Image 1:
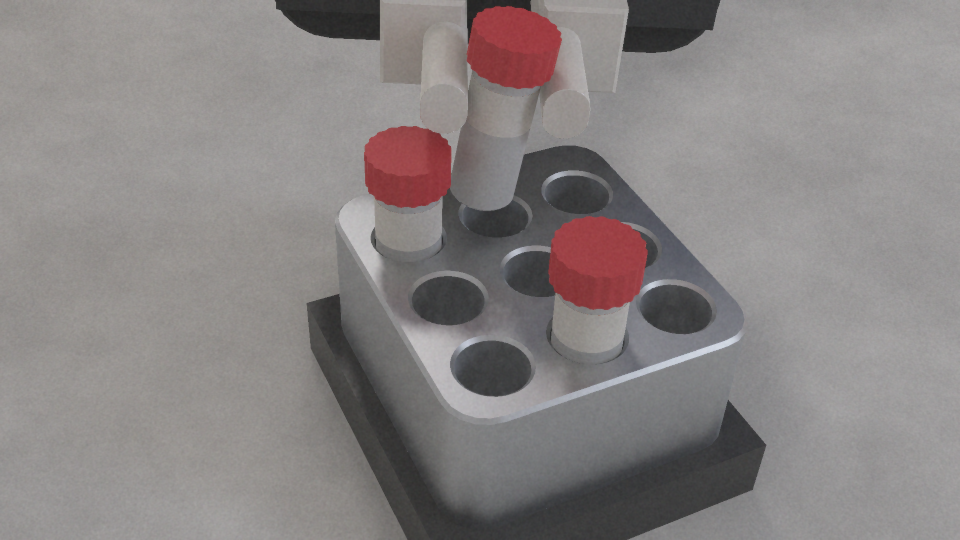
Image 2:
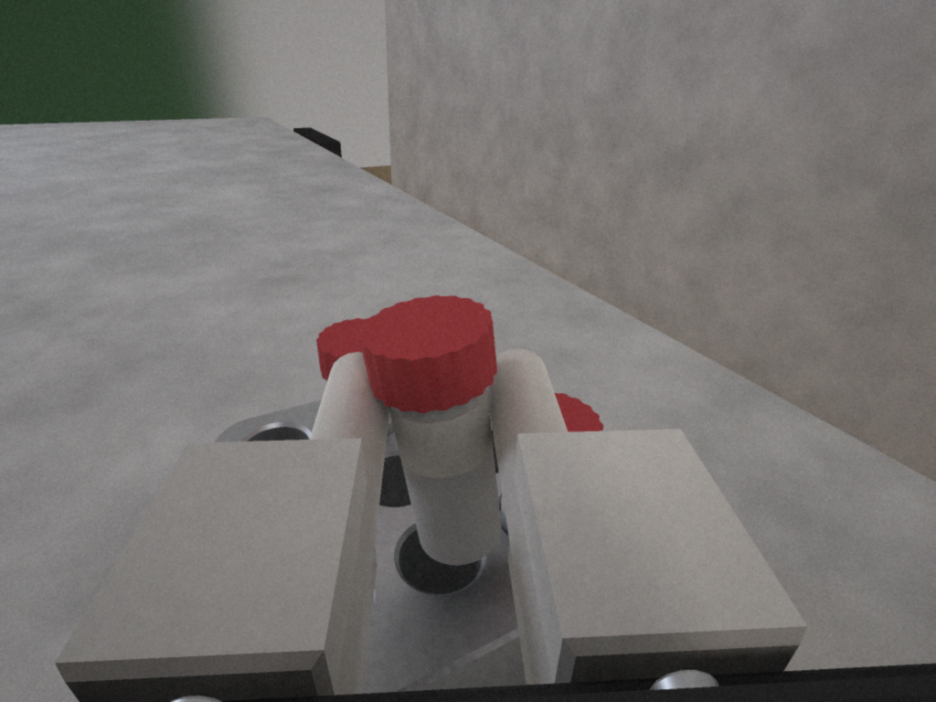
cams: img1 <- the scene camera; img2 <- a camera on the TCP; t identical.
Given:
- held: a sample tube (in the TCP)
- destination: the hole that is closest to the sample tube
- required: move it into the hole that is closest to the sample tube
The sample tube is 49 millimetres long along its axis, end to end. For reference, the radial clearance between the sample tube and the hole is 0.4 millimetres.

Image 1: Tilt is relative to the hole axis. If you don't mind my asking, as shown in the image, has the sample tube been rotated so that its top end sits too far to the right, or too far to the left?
Its top end sits 8.2° too far to the right.
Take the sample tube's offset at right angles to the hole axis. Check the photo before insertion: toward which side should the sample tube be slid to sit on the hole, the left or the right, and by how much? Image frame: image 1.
The right, 4.1 mm
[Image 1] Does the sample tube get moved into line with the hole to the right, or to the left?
right
